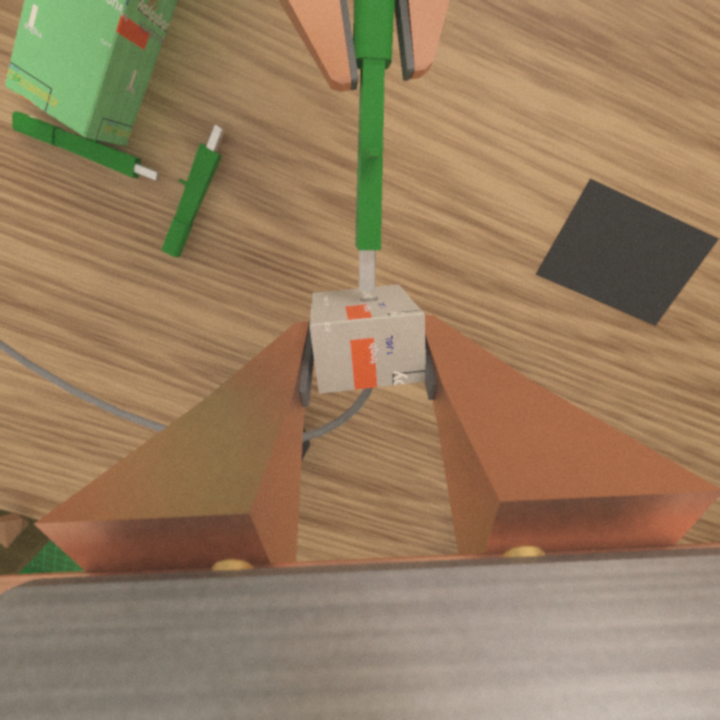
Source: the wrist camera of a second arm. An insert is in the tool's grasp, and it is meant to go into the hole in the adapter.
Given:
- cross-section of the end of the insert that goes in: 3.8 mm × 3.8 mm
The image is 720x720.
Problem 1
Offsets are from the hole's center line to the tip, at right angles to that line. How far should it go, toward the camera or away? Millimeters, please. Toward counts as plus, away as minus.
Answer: -2.2 mm
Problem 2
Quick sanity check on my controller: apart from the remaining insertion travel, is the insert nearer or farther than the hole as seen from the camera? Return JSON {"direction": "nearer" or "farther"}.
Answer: {"direction": "nearer"}
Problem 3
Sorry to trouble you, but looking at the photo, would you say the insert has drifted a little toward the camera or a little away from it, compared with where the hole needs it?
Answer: toward
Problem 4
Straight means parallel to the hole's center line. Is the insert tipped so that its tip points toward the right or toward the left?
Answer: Its tip points toward the left.
